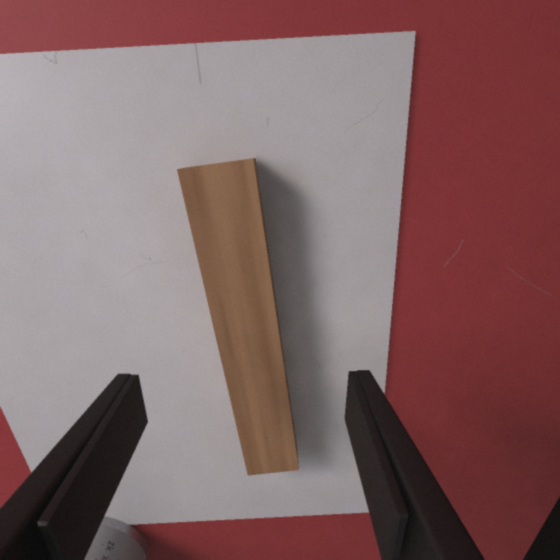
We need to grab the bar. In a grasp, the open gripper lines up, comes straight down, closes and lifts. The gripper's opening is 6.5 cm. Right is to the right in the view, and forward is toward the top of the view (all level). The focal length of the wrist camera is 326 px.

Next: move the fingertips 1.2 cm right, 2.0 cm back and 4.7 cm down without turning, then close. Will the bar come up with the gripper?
Yes.

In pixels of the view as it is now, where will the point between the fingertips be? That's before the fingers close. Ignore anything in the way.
(280, 360)

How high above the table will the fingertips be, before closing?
0.5 cm

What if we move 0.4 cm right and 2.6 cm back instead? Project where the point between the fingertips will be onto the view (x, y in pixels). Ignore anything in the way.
(259, 455)

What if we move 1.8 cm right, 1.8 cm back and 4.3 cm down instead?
(293, 361)

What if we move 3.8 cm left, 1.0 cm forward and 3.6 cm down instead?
(158, 317)

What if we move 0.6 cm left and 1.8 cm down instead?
(234, 362)

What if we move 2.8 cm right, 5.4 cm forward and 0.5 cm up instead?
(349, 236)

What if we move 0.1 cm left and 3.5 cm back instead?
(245, 472)
